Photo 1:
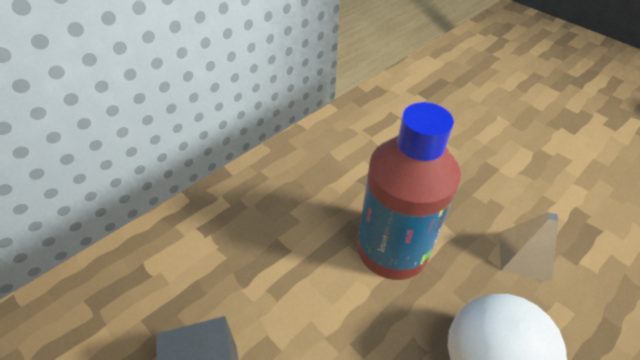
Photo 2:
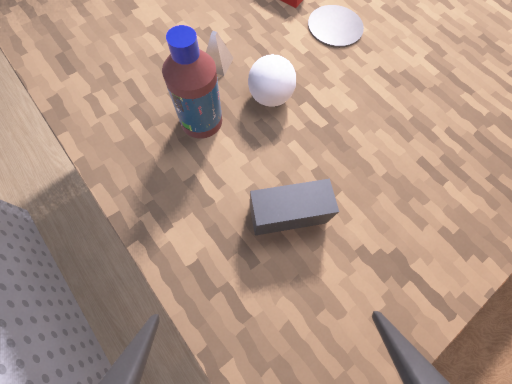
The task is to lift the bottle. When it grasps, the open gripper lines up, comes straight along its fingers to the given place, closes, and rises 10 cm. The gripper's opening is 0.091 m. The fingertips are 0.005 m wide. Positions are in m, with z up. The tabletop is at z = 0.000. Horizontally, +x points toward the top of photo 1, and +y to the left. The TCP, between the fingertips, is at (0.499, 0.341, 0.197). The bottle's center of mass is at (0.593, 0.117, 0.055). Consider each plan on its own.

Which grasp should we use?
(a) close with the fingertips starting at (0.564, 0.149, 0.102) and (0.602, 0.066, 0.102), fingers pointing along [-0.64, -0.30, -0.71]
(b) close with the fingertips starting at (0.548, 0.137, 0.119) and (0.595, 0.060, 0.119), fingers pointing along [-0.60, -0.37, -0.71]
(a)
